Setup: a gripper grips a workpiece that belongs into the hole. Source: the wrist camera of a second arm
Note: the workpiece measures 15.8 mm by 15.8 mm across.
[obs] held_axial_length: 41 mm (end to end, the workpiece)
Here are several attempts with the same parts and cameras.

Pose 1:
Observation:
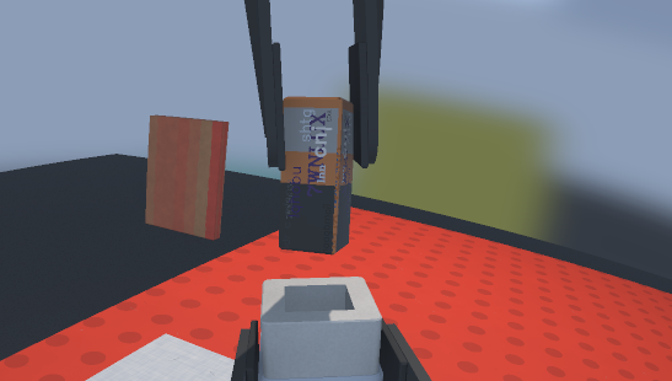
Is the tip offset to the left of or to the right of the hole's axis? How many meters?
left, 0.001 m

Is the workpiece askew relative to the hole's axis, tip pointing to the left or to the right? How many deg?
left, 3 deg

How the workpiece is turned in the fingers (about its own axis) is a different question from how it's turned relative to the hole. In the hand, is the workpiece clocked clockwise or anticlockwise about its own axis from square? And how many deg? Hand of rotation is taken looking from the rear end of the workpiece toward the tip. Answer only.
clockwise, 21 deg

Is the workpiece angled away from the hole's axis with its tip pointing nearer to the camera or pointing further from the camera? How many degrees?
nearer, 6 deg

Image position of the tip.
(314, 247)

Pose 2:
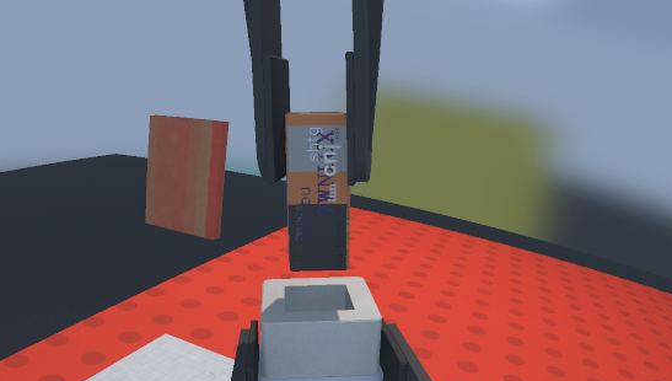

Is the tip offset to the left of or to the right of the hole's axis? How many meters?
0.000 m

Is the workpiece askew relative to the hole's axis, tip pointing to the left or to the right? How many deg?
0 deg

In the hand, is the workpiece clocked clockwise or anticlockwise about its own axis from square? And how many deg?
anticlockwise, 16 deg

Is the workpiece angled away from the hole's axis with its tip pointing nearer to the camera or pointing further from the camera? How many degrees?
0 deg

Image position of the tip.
(317, 262)

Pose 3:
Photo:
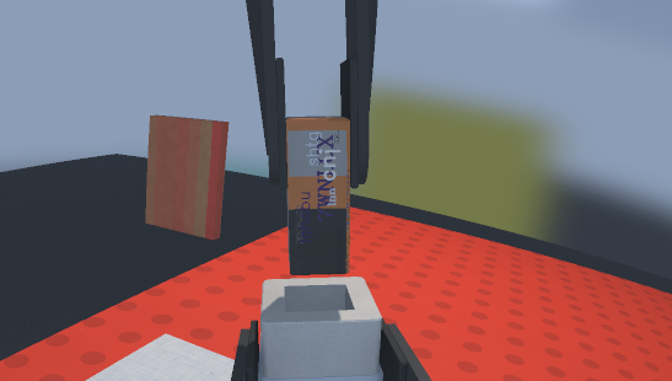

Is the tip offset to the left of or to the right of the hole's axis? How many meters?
0.000 m

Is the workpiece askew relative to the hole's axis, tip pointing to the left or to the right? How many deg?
0 deg

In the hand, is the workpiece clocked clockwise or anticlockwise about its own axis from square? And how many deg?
0 deg

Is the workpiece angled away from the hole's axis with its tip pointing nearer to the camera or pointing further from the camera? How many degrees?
0 deg

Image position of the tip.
(317, 265)

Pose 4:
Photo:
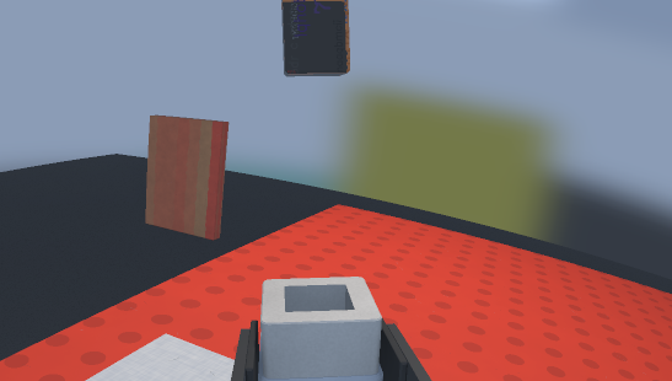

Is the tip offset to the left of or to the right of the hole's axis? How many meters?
0.000 m

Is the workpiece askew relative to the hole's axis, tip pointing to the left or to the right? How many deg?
0 deg

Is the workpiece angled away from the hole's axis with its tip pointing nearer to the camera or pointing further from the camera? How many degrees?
0 deg

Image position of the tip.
(315, 74)

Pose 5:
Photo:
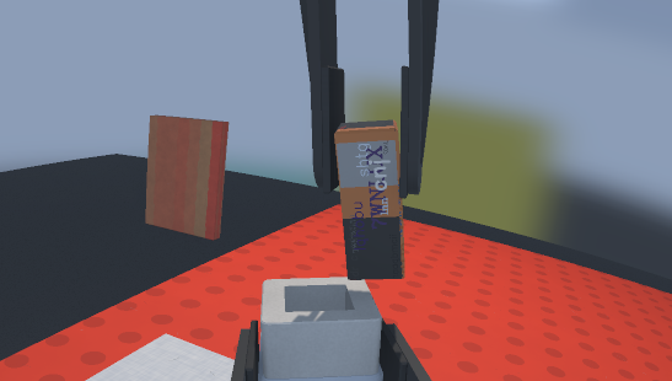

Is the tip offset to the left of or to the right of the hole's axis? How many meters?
right, 0.017 m

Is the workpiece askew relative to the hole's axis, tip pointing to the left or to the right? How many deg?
right, 5 deg

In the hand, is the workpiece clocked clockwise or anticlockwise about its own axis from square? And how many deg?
anticlockwise, 8 deg

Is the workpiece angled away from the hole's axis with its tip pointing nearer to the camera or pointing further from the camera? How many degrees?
further, 5 deg

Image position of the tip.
(376, 268)

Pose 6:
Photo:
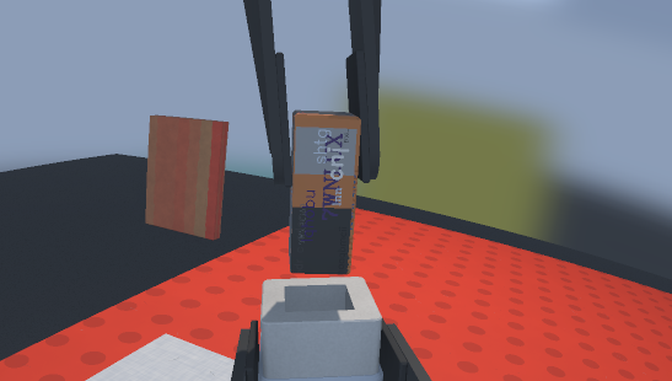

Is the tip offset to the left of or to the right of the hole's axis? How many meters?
0.000 m

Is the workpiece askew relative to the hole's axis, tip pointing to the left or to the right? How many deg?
left, 3 deg

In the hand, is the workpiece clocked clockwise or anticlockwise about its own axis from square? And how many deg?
0 deg

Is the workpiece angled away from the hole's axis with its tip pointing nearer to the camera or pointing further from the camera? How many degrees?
further, 3 deg

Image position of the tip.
(317, 263)

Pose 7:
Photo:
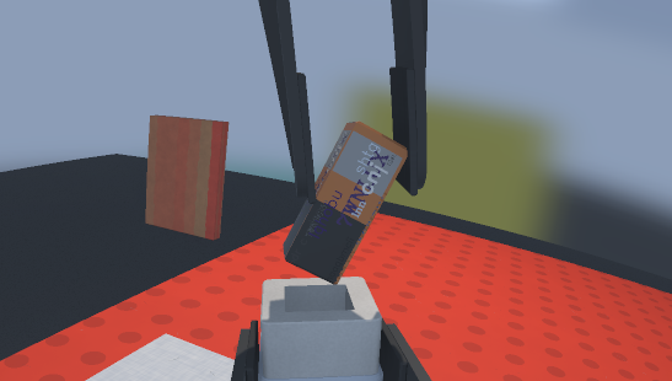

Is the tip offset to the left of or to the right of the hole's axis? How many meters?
left, 0.003 m

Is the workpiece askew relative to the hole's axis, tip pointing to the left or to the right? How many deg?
left, 28 deg

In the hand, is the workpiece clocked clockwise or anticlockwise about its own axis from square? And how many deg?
anticlockwise, 2 deg

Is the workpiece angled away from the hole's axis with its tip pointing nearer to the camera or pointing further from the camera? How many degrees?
nearer, 6 deg

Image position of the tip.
(307, 265)
